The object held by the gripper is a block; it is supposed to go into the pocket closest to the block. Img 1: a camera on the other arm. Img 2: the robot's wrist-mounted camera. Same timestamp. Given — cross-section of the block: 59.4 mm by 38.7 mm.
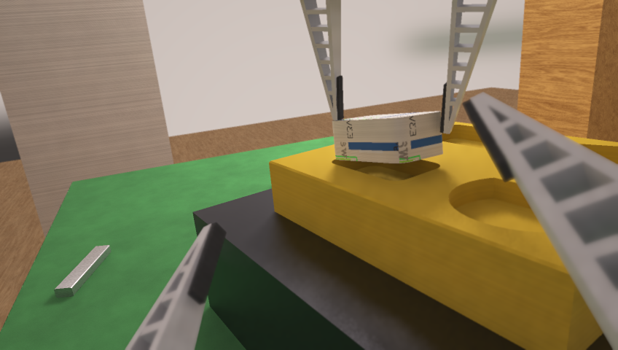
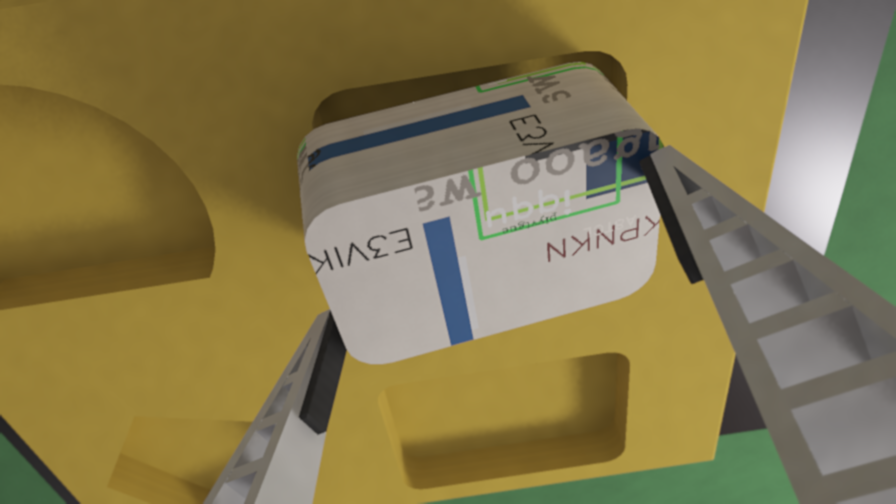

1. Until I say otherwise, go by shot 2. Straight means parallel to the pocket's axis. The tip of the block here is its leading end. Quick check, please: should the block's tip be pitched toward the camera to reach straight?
No
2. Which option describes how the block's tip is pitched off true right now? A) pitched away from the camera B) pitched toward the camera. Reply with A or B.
B
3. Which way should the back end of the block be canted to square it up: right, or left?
It should be canted left.
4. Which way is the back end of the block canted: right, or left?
It's canted right.
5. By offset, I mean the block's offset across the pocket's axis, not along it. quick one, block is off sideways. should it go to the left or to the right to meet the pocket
to the right
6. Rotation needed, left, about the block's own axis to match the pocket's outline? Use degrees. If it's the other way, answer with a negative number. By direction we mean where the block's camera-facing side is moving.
-2
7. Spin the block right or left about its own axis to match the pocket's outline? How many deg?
Right, 2°
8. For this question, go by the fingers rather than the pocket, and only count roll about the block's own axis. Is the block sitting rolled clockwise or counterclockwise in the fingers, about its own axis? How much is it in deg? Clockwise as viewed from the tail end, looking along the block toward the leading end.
Clockwise, 24°
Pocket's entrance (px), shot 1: [383, 163]
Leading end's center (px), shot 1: [386, 156]
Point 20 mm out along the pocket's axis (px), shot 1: [382, 131]
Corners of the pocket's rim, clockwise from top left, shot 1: [326, 161], [373, 148], [446, 165], [396, 182]
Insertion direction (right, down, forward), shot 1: [0.08, 0.95, 0.31]
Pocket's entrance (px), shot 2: [476, 164]
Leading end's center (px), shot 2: [463, 179]
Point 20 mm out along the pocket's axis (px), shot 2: [489, 220]
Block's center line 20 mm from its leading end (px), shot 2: [490, 243]
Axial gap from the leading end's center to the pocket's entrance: 5.1 mm
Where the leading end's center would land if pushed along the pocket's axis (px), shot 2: [461, 166]
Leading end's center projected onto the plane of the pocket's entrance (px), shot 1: [386, 164]
